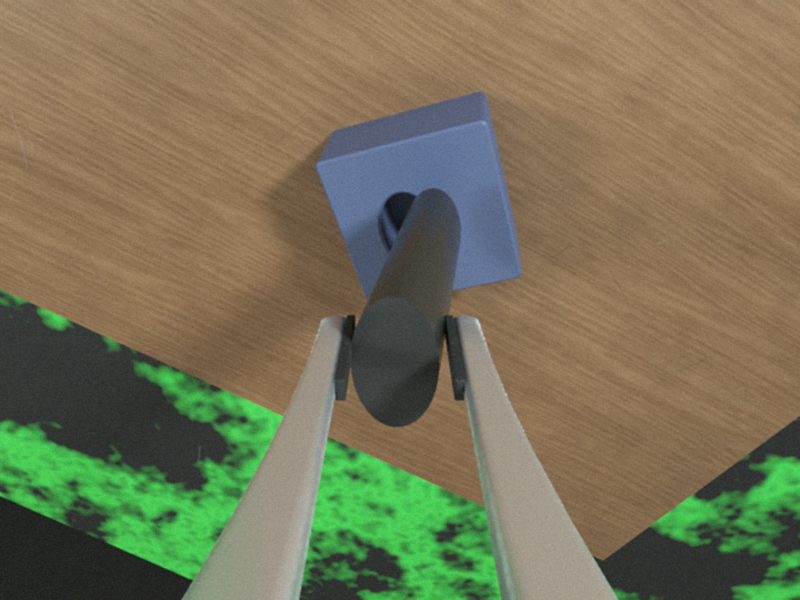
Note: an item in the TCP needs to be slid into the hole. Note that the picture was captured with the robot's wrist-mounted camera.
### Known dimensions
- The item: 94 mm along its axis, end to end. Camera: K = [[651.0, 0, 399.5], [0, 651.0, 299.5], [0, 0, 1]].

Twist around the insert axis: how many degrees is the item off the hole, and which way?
15°, clockwise

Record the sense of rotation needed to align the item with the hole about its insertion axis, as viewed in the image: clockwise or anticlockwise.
anticlockwise

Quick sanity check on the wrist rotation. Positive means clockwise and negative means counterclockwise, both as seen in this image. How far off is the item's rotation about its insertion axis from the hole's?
15°

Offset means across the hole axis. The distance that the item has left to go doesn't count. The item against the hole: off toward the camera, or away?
toward the camera

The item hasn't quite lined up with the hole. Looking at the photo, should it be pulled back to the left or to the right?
It should be pulled back to the left.

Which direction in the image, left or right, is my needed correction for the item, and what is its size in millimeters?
Left, 8.0 mm

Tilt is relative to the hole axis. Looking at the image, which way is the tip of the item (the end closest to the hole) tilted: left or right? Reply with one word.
right

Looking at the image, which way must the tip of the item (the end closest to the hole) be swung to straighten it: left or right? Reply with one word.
left

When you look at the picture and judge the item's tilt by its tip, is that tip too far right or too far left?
The tip is too far right.

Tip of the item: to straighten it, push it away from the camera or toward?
Toward

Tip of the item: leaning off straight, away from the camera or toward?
Away
